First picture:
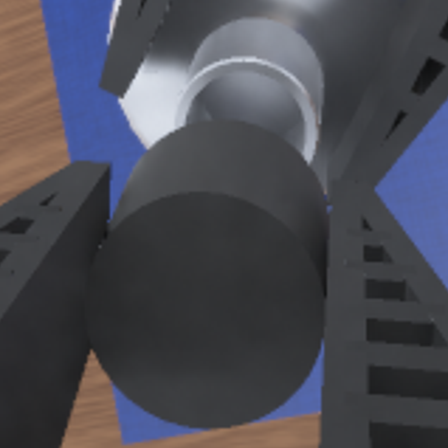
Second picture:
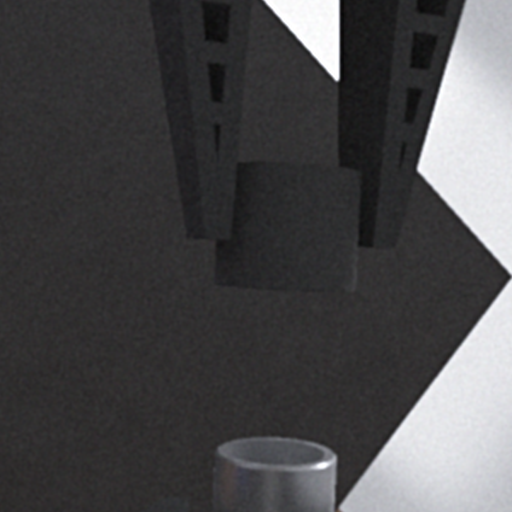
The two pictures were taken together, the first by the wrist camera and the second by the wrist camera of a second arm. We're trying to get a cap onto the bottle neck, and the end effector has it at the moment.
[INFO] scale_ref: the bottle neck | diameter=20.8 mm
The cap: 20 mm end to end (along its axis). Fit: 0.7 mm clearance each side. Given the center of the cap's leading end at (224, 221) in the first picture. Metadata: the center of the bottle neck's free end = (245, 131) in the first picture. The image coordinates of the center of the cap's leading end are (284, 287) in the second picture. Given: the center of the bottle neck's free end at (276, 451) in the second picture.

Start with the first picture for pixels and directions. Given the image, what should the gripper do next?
It's lined up and straight, so push it straight on.
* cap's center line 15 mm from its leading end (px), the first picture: (210, 284)
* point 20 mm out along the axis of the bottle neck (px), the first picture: (231, 192)
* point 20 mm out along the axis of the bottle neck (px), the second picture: (282, 334)
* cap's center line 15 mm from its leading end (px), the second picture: (288, 201)
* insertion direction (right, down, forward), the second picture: [-0.05, 1.00, -0.06]
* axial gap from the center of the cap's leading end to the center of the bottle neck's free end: 28.3 mm
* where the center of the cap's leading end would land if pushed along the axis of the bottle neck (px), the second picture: (276, 451)
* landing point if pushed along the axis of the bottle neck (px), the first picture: (245, 131)
